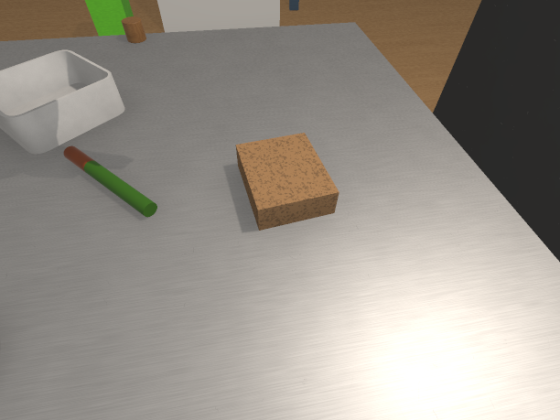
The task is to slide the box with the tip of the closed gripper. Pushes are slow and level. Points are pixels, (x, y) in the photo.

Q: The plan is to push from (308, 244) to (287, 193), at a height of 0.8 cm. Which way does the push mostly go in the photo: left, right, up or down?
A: up

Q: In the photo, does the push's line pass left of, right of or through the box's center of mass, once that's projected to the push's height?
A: Through it

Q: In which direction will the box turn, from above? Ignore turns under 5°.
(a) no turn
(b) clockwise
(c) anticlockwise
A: a
